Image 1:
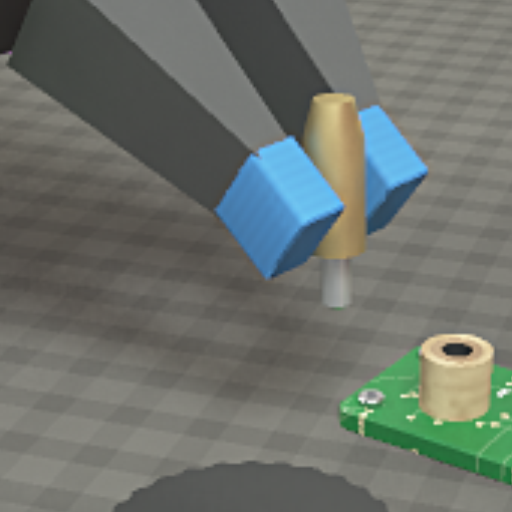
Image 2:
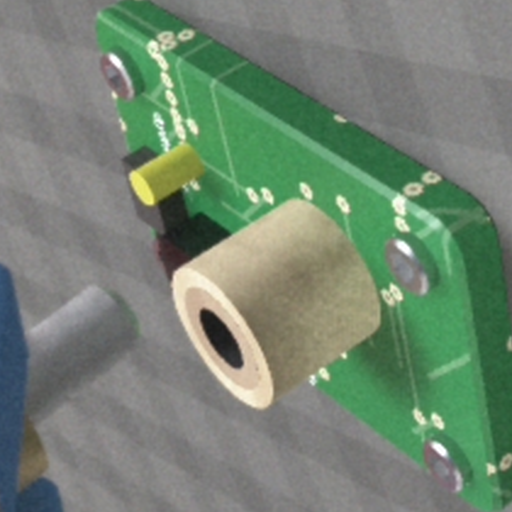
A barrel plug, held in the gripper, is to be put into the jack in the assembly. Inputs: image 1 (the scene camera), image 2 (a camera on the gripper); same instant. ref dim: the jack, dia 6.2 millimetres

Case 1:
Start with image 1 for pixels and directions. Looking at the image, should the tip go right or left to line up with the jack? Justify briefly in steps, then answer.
Tip at [336, 306], jack at [457, 349]
Gap along the axis ≈ 13.9 mm
Pushed straight in, it lands at [335, 372]
Its miss has a component of 120.7 px left
Scale that way ≈ 5.21 px/mm
Offset = 120.7 / 5.21 = 23.2 mm
=> Right

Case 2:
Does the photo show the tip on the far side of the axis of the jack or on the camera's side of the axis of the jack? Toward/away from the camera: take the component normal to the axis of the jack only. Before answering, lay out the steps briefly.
Image 1: tip at [336, 306], jack at [457, 349]
Image 2: tip at [122, 311], jack at [221, 338]
Let g be the gap along the axis, d the offset away from image 1's camera, and s the offset to the right in image 1
s ≈ -23.2 mm
In image 1 it looks 6.8 mm out along the axis: 0.89 g + 0.45 d + 0.02 s = 6.8
In image 2 it looks -5.5 mm across the axis (down is positive): 0.97 d - 0.24 s = -5.5
Solving: g = 13.9 mm, d = -11.4 mm
=> Camera's side

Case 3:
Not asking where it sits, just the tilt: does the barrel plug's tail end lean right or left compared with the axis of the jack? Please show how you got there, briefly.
Tip at [336, 306]
30 mm back along its center line: [334, 144]
If it were straight, that would be at [338, 148]
The difference has a component of 4.7 px left
At about 5.74 px/mm, that's 4.7 / 5.74 = 0.8 mm
Its tail end leans asin(0.8 / 30) = 2° that way, so its tip points right
=> Left

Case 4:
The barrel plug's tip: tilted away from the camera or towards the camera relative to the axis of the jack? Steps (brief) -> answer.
Tip at [336, 306]
30 mm back along its center line: [334, 144]
If it were straight, that would be at [338, 148]
The difference has a component of 4.5 px away from the camera
At about 2.01 px/mm, that's 4.5 / 2.01 = 2.2 mm
Its tail end leans asin(2.2 / 30) = 4° that way, so its tip points towards the camera
=> Towards
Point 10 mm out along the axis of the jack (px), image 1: [459, 303]
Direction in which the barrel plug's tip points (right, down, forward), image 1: [0.00, 0.87, 0.49]
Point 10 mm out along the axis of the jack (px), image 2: [125, 401]
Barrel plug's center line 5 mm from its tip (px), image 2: [66, 353]
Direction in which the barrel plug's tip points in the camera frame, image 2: [0.68, -0.53, 0.51]
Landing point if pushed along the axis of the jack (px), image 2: [276, 214]
